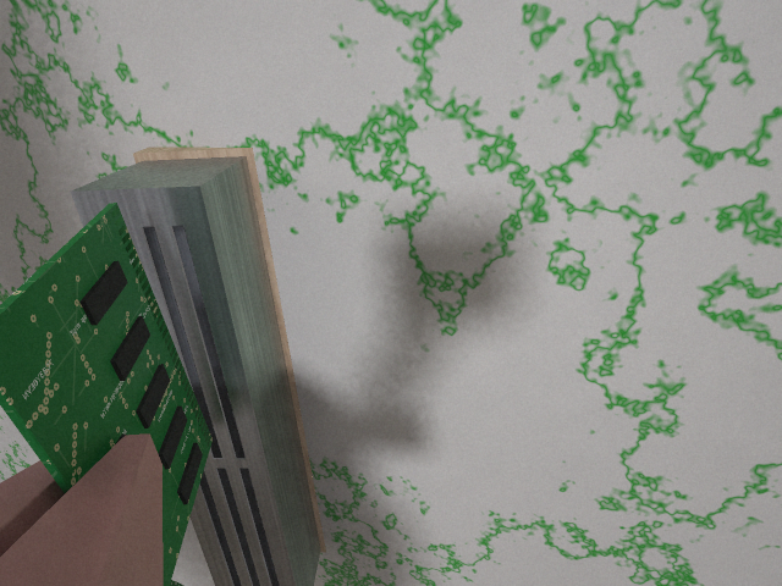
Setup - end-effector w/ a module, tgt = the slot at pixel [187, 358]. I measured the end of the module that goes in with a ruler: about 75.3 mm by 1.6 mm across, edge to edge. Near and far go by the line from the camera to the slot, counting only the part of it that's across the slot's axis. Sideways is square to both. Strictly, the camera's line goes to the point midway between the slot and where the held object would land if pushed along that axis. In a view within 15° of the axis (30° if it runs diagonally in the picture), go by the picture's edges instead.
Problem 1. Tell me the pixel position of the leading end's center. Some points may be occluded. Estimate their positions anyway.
(170, 341)

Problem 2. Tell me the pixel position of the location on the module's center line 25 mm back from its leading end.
(133, 415)

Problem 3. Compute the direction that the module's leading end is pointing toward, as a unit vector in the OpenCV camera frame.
[-0.07, -0.55, 0.83]

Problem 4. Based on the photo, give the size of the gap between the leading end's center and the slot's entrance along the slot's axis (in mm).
7.2 mm

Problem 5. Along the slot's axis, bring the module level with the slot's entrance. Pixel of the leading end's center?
(182, 326)

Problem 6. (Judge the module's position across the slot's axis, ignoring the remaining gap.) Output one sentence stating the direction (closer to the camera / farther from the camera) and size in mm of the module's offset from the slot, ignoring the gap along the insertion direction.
The module is 8.4 mm closer to the camera.

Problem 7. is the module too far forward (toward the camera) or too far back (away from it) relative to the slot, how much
too far forward, 8.4 mm

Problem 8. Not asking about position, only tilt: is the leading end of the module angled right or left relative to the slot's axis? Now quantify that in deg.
left, 9.3 degrees

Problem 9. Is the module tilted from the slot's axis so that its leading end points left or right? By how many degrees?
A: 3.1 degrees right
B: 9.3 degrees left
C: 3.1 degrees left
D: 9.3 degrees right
B

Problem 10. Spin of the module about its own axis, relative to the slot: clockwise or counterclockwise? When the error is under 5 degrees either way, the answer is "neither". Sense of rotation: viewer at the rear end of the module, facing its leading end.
neither

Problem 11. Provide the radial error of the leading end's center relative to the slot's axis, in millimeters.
10.4 mm
